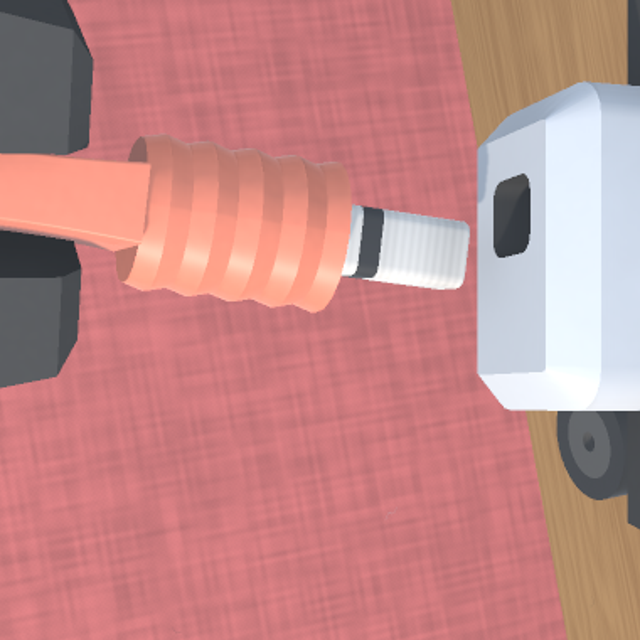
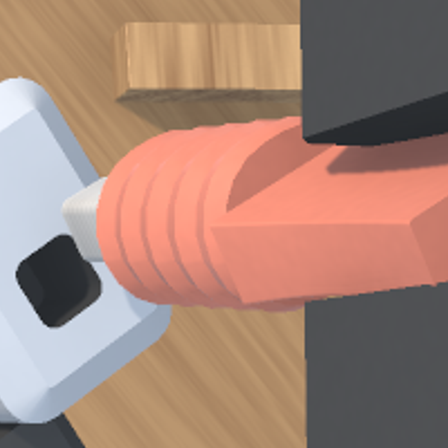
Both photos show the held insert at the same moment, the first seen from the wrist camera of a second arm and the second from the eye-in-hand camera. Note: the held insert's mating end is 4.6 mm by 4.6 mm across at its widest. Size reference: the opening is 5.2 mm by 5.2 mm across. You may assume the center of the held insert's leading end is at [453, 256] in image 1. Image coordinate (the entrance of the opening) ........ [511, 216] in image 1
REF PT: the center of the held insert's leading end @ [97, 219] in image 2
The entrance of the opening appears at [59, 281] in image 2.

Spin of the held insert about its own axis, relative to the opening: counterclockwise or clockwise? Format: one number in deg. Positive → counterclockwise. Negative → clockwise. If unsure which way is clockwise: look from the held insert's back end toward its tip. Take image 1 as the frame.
-4

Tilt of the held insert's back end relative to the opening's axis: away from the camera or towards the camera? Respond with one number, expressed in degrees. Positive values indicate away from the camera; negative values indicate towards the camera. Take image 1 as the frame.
1

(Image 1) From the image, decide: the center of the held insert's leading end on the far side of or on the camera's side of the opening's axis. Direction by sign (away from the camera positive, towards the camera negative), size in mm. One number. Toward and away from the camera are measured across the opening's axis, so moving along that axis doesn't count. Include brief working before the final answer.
Image 1: tip at [453, 256], opening at [511, 216]
Image 2: tip at [97, 219], opening at [59, 281]
Let g be the gap along the axis, d the offset away from image 1's camera, and s the offset downward in image 1
s ≈ 2.8 mm
In image 1 it looks 3.7 mm out along the axis: 0.89 g + 0.46 d - 0.01 s = 3.7
In image 2 it looks 3.0 mm out along the axis: 0.42 g + 0.86 d - 0.28 s = 3.0
Solving: g = 2.6 mm, d = 3.1 mm
Final answer: 3.1

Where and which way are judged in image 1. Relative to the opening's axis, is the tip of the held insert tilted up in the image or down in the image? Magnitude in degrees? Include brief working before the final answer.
Tip at [453, 256]
30 mm back along its center line: [12, 192]
If it were straight, that would be at [10, 239]
The difference has a component of 47.1 px up in the image
At about 16.31 px/mm, that's 47.1 / 16.31 = 2.9 mm
Its back end leans asin(2.9 / 30) = 6° that way, so its tip points down in the image
Final answer: down, 6°
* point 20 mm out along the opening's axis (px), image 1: [220, 202]
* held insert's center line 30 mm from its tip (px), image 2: [399, 212]
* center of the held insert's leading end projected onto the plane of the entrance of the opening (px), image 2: [81, 222]
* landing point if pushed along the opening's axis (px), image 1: [487, 257]

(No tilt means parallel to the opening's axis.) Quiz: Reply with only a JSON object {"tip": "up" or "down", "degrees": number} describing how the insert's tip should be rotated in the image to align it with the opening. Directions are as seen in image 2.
{"tip": "down", "degrees": 5}

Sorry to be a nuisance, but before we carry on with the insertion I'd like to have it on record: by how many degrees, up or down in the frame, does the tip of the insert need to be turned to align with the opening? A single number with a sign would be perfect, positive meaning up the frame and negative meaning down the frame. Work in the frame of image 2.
-5°
